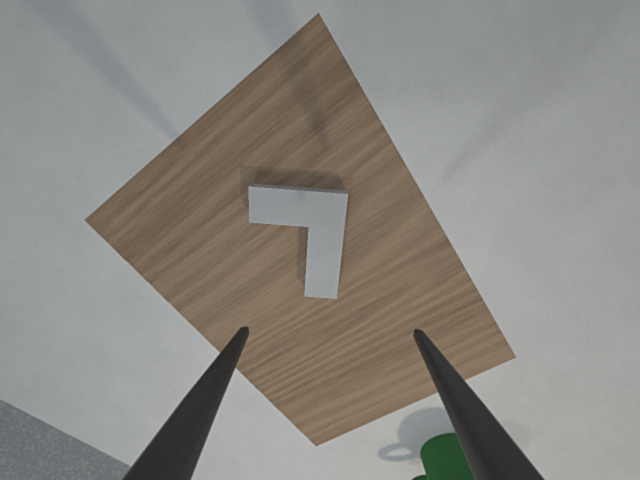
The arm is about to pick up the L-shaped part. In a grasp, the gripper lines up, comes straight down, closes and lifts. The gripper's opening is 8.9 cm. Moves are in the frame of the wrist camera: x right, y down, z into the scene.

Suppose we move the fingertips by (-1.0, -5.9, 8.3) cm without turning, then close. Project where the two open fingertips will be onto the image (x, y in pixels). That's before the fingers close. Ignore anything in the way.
(264, 229) and (367, 229)

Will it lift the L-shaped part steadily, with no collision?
Yes
